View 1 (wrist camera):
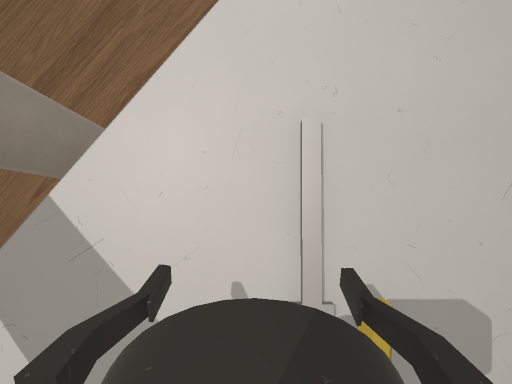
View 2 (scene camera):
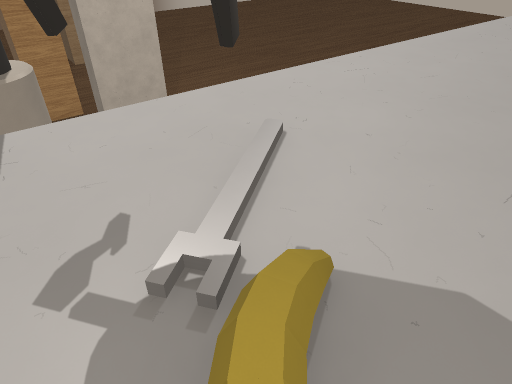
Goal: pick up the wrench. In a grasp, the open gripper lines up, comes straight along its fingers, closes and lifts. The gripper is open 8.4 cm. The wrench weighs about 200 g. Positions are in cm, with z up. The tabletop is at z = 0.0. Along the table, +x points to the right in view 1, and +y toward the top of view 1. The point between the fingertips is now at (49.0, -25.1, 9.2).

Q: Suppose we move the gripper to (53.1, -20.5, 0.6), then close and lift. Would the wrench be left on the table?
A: No.
